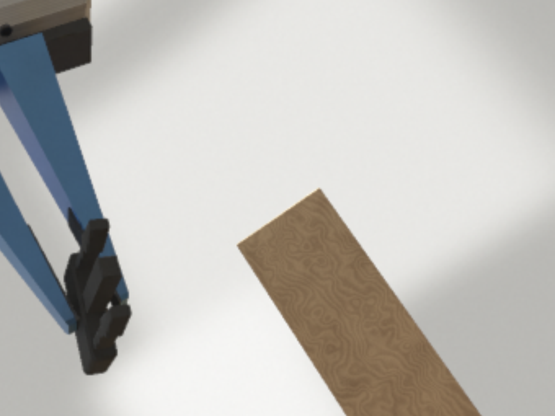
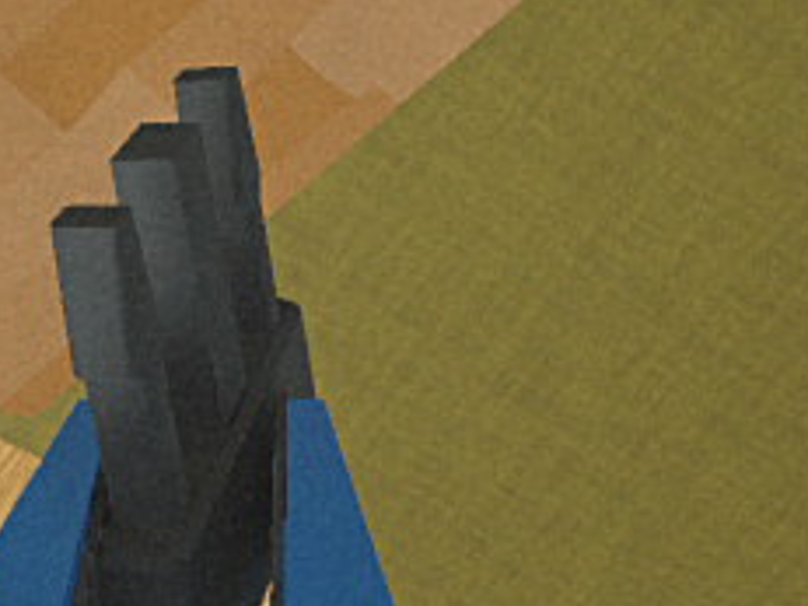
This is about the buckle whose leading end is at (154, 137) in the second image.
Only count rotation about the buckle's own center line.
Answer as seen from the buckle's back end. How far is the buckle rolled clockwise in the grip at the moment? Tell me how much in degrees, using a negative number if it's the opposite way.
-15
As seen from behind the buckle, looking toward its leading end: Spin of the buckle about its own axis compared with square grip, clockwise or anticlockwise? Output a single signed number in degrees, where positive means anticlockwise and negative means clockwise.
15
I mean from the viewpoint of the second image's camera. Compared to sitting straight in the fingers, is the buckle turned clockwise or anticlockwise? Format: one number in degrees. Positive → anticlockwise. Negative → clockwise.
-15
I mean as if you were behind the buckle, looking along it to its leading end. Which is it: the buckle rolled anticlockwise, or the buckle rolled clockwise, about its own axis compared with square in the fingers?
Anticlockwise
